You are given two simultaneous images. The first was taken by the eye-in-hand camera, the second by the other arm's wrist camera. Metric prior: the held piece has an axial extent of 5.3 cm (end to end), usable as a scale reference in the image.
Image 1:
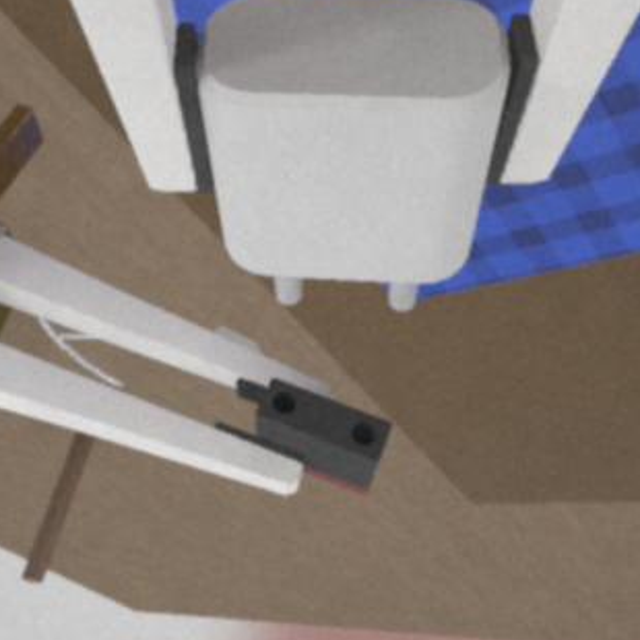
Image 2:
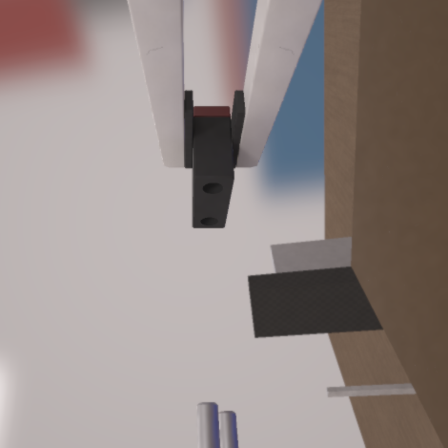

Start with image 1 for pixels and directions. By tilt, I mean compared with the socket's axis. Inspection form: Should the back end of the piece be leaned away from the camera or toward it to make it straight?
The back end should be leaned 2° toward the camera.
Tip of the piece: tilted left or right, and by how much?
Right by 5°
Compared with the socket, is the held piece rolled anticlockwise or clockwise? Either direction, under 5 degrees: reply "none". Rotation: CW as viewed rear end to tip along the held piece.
Anticlockwise
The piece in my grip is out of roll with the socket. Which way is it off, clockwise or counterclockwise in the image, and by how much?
Counterclockwise, by 17°.
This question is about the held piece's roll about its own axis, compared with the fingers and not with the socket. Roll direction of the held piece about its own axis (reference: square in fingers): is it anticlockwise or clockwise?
Clockwise
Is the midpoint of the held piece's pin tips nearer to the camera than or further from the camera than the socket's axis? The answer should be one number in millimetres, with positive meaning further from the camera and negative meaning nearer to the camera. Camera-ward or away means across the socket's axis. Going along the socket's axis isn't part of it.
0.1
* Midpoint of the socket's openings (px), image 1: [323, 418]
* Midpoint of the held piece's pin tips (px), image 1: [345, 298]
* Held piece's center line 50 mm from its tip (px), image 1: [351, 59]
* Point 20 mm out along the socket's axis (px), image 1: [330, 379]
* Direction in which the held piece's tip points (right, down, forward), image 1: [0.04, 0.55, 0.84]
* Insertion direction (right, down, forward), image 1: [-0.03, 0.50, 0.86]
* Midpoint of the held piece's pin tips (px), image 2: [217, 407]
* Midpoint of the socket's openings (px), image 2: [210, 206]
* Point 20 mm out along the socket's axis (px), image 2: [213, 273]
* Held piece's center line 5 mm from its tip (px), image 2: [219, 433]
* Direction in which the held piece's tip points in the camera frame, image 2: [-0.02, -0.85, 0.53]
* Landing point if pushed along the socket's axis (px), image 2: [211, 206]
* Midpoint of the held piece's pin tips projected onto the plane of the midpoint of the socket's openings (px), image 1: [324, 418]
